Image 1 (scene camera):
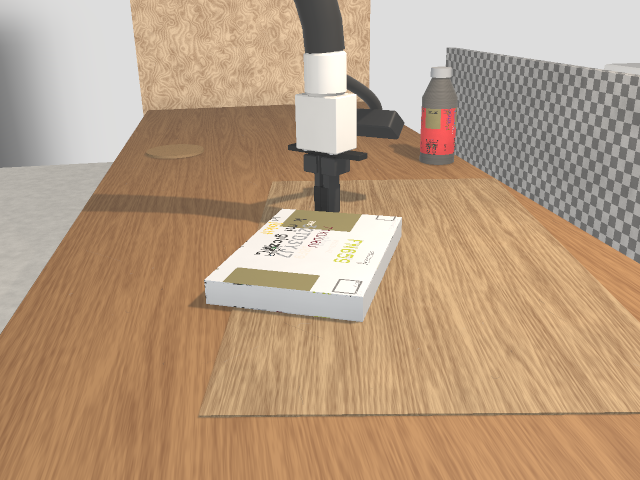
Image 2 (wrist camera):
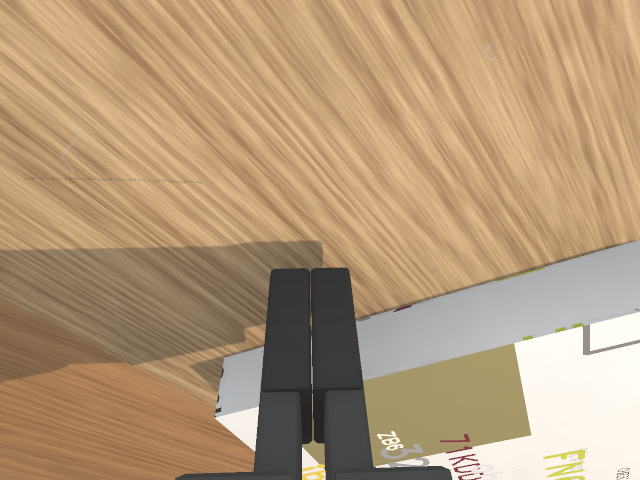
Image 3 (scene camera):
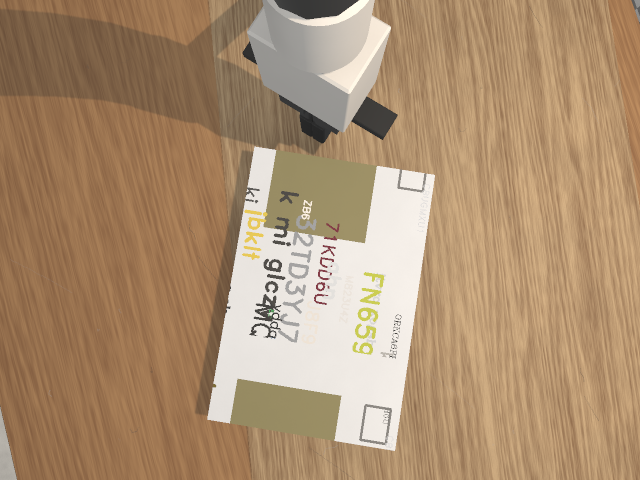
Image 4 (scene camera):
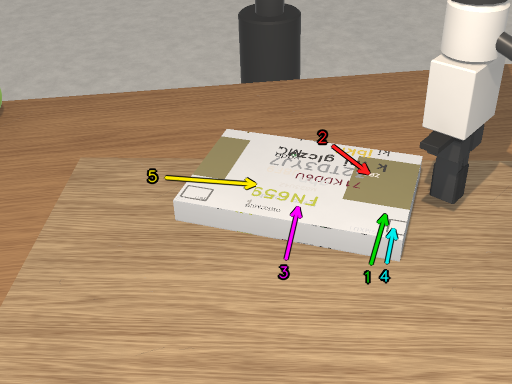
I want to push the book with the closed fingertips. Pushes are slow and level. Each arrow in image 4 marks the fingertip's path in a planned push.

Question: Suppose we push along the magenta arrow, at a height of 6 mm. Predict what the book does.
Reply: It slides along with almost no turn.
